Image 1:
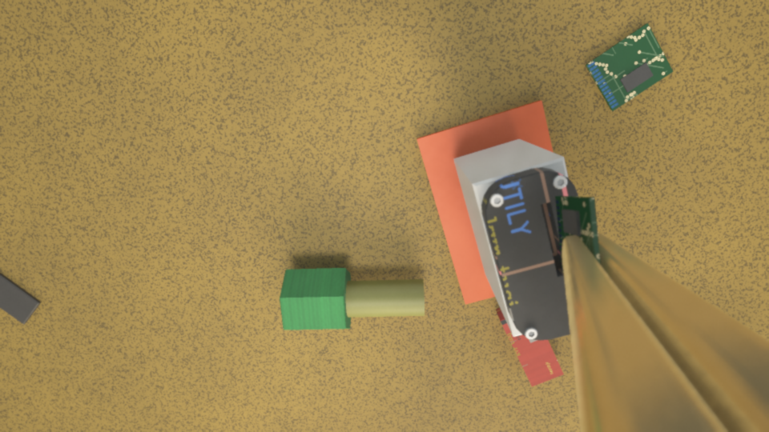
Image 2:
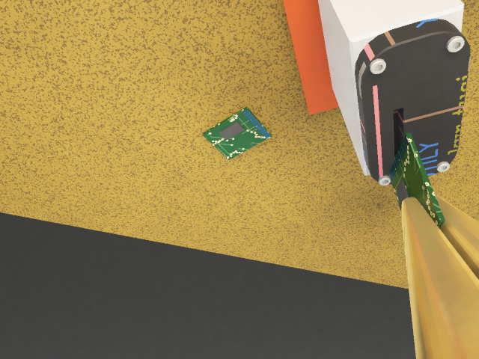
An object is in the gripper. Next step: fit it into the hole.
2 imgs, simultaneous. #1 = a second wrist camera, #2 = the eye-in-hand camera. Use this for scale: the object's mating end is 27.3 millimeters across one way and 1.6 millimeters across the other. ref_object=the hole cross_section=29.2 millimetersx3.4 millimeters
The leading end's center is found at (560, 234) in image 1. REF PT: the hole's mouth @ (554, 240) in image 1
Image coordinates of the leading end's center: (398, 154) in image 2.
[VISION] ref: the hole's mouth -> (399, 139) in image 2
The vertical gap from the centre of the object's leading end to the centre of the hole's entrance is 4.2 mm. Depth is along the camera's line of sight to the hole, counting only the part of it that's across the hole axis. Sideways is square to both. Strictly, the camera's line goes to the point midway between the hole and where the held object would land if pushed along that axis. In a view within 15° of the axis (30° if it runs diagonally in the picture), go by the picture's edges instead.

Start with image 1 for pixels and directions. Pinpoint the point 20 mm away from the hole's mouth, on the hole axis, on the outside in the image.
(574, 259)
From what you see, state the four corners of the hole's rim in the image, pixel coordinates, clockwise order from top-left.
(541, 204), (550, 201), (566, 274), (557, 276)
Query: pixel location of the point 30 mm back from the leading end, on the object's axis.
(592, 244)
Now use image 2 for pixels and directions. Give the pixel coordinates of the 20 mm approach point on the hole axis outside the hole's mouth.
(418, 179)
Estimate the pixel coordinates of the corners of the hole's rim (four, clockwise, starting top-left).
(393, 110), (403, 108), (404, 164), (395, 166)
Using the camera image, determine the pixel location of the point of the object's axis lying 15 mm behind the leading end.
(411, 190)
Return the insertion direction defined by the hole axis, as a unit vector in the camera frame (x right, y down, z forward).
[-0.06, -0.74, 0.67]
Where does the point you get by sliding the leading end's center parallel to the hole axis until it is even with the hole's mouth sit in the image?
(394, 146)
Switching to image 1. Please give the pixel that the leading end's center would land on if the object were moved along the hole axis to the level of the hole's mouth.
(556, 230)
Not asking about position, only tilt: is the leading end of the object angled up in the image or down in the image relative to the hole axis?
Down
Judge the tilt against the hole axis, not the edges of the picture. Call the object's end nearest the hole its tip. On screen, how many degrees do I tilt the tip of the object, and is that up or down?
12°, up
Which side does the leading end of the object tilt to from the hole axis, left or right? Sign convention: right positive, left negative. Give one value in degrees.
3
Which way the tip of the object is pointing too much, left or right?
It points too much to the right.
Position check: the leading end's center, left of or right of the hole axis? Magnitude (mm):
Right, 1 mm
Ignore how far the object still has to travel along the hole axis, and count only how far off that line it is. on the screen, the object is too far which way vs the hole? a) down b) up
b
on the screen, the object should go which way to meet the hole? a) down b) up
a
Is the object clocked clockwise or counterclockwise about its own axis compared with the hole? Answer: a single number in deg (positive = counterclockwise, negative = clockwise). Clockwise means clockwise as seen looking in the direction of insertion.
-10
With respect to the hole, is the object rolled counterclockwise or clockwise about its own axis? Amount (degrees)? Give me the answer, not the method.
Clockwise, 10°
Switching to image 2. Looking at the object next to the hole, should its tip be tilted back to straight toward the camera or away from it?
Its tip should be tilted back away from the camera.
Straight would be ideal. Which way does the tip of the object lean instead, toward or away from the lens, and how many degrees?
Toward the lens, 12°
